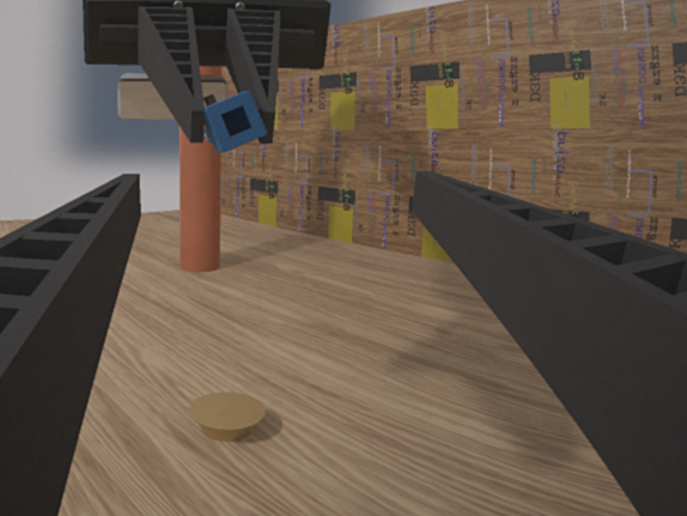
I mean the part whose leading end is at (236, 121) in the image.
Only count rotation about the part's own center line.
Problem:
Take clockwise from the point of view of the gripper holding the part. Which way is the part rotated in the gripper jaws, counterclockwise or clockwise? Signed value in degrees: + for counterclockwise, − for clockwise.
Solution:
-23
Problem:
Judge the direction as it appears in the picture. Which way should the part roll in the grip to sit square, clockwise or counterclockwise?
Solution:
Clockwise
